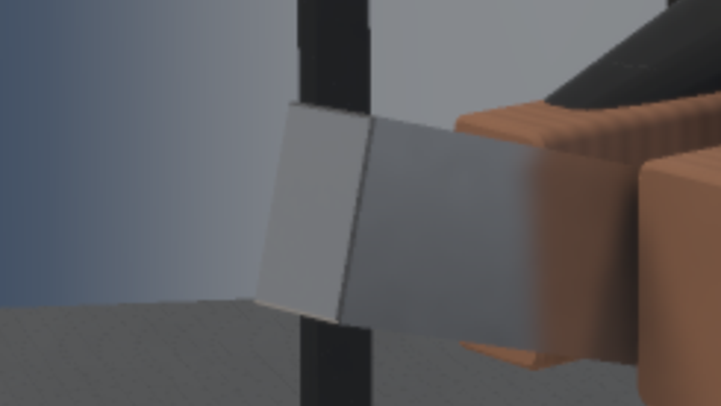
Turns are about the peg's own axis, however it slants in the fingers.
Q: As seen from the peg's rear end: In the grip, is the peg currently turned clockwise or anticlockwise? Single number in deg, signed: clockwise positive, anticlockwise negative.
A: 3.0

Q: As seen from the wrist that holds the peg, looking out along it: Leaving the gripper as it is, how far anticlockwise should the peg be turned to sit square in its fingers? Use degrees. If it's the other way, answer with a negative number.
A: 3.0

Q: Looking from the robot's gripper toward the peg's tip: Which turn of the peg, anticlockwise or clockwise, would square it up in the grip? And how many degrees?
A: Anticlockwise, 3.0°
